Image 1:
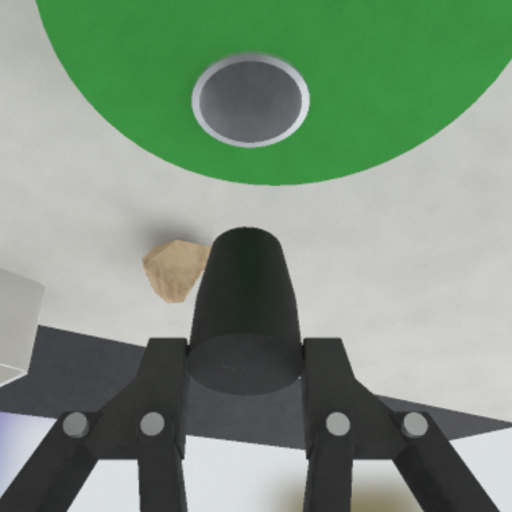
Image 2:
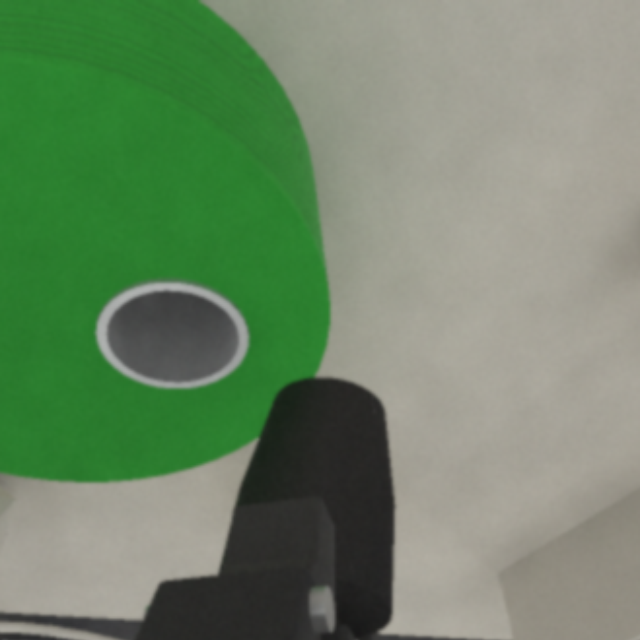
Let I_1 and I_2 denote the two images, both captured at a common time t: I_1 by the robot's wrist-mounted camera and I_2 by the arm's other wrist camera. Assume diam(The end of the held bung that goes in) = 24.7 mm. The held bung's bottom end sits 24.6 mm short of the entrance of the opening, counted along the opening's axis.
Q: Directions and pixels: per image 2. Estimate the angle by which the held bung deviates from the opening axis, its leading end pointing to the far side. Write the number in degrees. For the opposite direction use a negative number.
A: -4
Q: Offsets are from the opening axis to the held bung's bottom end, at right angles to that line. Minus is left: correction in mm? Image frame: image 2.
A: -27.2 mm
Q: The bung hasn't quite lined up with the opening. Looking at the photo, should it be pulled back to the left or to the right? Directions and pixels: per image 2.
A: It should be pulled back to the left.
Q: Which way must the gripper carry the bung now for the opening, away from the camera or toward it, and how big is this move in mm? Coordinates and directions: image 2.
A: Away from the camera, 6.9 mm.
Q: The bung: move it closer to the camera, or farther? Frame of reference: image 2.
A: Farther
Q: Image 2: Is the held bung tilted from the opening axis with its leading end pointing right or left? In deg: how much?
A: right, 11°
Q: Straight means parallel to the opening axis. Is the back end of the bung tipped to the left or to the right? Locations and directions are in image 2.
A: left
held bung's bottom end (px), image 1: (246, 252)
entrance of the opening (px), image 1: (250, 105)
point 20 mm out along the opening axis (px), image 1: (251, 168)
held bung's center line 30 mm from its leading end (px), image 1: (245, 347)
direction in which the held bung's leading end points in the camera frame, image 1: [0.01, -0.75, 0.66]
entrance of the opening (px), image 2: (173, 339)
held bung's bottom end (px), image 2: (329, 412)
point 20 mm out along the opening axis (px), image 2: (171, 421)
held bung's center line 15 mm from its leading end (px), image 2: (318, 488)
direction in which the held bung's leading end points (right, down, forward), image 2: [0.12, -0.85, 0.52]
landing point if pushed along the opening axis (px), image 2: (317, 309)
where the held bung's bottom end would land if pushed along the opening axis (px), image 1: (246, 181)
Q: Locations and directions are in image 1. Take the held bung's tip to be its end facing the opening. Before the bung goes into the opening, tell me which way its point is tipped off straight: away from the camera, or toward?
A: Away
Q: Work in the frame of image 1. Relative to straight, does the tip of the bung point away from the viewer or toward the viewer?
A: away
